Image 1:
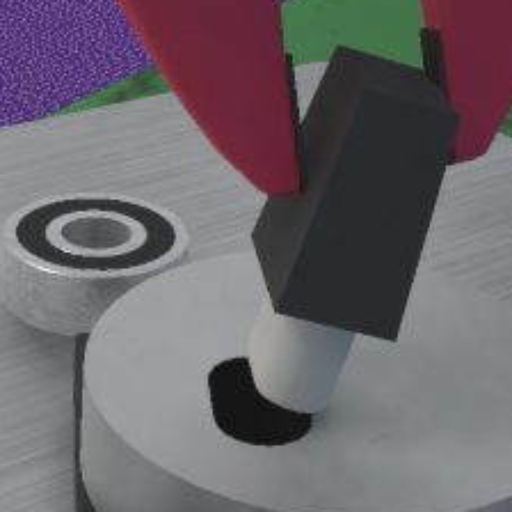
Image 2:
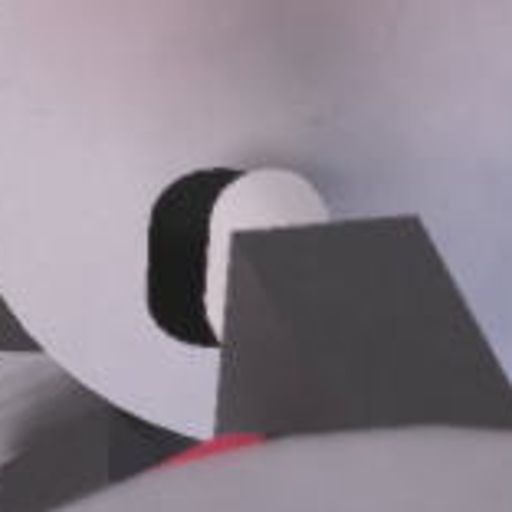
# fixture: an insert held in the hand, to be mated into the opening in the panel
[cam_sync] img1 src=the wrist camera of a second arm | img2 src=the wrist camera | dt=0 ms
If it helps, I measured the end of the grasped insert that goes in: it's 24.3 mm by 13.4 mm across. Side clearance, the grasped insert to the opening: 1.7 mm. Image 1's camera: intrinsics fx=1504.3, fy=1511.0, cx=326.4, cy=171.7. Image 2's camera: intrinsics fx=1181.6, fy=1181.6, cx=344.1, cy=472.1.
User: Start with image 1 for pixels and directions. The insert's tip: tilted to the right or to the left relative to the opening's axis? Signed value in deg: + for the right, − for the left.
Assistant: -13

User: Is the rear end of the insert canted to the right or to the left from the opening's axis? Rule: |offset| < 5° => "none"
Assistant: right

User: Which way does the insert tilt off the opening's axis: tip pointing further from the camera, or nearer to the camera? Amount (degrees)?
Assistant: 6° nearer

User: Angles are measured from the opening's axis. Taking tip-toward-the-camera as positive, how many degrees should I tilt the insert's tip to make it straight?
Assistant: -6 degrees

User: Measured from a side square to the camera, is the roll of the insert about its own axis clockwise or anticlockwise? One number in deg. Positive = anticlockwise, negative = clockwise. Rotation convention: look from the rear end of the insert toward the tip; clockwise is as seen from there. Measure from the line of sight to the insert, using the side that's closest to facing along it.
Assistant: 18

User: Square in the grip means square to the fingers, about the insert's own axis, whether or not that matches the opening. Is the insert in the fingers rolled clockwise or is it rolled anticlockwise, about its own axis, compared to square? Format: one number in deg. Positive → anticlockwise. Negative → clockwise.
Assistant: -10

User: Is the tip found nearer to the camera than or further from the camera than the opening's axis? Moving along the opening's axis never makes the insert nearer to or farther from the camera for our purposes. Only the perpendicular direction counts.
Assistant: further

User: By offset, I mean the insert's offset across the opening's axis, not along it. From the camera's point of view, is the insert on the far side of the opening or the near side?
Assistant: The far side

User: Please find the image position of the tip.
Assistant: [285, 377]

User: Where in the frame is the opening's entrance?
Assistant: [259, 399]

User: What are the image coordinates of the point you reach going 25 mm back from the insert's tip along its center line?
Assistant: [333, 249]

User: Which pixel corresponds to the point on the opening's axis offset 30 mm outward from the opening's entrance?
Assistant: [274, 243]

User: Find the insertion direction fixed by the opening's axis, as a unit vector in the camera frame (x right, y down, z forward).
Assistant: [-0.10, 0.91, 0.41]

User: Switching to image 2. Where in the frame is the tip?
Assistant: [258, 253]

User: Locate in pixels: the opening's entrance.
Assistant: [215, 263]

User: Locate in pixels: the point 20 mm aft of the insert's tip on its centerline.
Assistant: [315, 352]

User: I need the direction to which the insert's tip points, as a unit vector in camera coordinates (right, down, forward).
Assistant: [-0.37, -0.67, 0.65]

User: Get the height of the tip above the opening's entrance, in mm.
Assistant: 2

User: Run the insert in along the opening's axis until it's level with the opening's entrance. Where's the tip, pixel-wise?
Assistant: [257, 243]

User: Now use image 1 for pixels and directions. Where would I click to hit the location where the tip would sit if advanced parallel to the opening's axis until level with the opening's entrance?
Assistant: [284, 388]

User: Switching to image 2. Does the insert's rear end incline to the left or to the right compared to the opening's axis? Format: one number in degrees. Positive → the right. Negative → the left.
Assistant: 15

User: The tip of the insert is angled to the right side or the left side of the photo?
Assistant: It is angled to the left side.
